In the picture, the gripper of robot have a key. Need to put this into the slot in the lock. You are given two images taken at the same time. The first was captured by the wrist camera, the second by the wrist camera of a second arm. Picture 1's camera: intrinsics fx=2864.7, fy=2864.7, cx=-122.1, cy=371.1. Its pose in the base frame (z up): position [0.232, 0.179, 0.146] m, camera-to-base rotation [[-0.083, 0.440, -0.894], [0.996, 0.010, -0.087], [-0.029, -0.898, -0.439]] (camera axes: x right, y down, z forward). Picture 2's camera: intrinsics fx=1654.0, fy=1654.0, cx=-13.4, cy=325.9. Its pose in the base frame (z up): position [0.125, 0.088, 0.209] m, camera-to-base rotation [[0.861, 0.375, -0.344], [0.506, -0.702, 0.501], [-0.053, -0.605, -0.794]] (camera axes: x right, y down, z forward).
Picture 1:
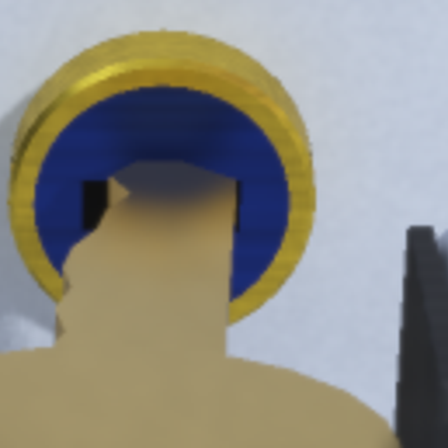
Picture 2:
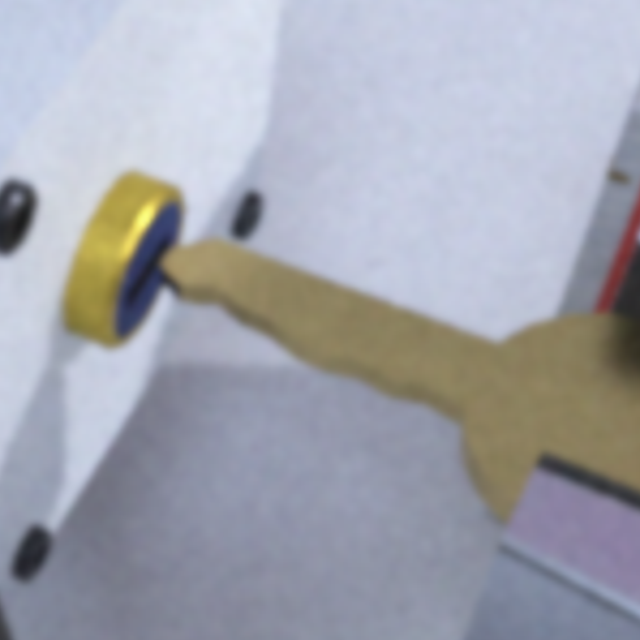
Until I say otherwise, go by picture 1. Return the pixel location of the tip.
(159, 184)
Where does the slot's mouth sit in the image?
(161, 205)
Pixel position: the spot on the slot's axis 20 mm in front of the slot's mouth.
(163, 359)
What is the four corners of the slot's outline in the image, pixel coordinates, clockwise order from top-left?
(82, 179), (241, 180), (239, 231), (82, 230)
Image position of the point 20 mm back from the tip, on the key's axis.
(142, 304)
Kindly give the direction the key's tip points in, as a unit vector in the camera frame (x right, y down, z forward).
[0.13, -0.35, 0.93]
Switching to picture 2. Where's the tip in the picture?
(167, 264)
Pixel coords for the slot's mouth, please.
(148, 270)
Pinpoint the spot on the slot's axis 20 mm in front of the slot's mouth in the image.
(338, 347)
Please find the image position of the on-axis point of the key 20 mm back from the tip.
(358, 338)
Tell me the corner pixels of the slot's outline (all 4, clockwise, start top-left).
(169, 229), (168, 249), (126, 311), (127, 291)
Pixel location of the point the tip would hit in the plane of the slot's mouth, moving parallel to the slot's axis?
(148, 257)
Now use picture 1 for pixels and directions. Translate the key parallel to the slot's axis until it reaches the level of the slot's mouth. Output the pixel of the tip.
(159, 171)
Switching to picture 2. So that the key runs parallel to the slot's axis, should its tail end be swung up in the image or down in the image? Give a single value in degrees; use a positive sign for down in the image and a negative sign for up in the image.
1
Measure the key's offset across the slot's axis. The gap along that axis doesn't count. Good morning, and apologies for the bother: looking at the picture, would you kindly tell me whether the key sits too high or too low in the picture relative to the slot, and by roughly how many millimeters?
Too high, by 1 mm
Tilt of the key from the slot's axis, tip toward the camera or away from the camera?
Away
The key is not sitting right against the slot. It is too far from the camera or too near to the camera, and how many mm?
Too near to the camera, by 2 mm.
